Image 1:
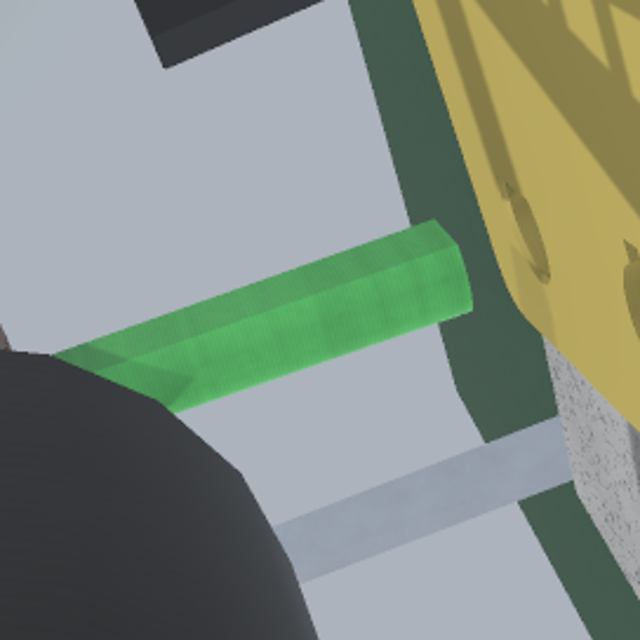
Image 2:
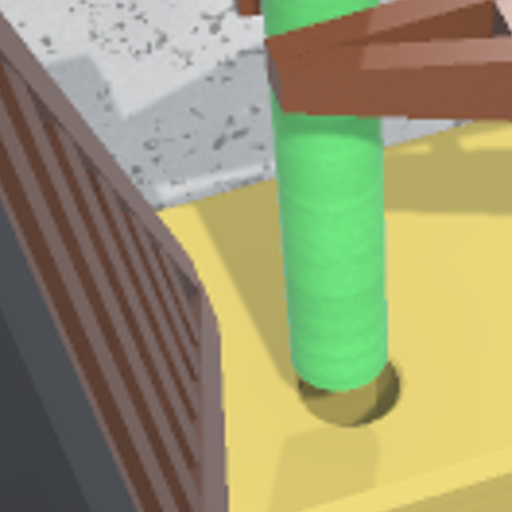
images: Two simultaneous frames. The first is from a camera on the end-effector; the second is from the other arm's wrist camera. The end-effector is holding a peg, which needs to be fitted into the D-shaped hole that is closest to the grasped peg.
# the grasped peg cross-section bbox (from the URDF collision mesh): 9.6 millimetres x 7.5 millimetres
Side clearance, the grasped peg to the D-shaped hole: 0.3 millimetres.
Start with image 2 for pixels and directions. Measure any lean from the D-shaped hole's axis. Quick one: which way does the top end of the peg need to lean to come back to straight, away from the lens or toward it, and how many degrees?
Toward the lens, 3°

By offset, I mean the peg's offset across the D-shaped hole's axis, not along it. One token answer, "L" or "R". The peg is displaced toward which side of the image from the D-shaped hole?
L

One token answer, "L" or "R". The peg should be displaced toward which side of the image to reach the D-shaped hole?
R

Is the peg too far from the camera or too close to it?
Too close to the camera, by 1.4 mm.
